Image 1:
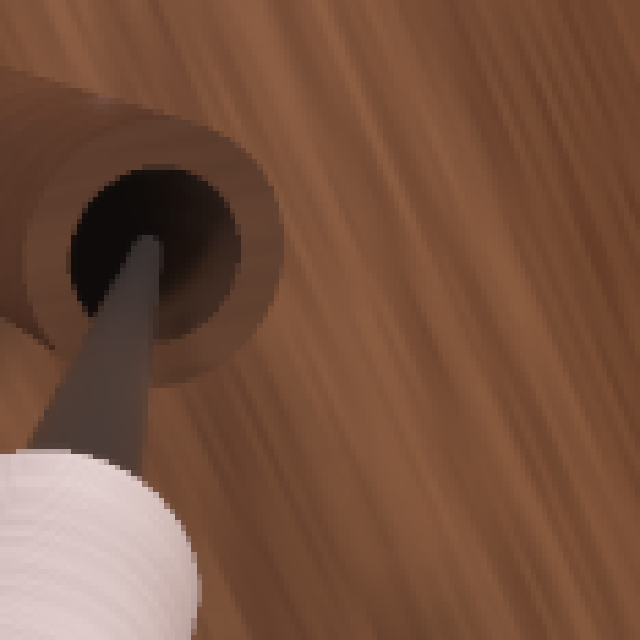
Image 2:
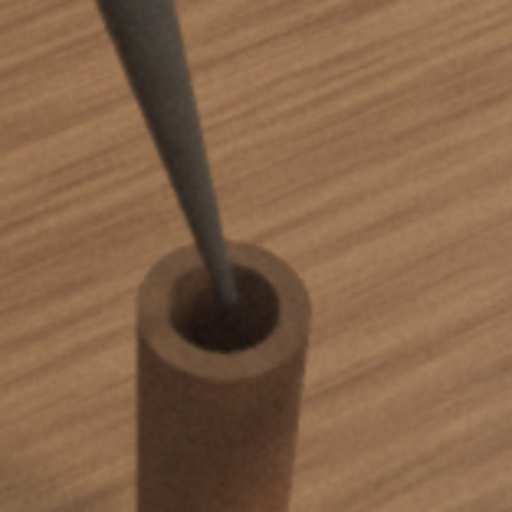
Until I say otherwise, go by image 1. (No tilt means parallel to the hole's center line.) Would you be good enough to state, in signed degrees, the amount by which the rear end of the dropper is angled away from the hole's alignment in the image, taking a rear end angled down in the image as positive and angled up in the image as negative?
+15.3°
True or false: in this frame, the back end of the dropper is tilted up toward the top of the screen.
False
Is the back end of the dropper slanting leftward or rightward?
It slants leftward.
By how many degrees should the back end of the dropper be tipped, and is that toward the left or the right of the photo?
17.4°, toward the right.
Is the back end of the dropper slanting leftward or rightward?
It slants leftward.
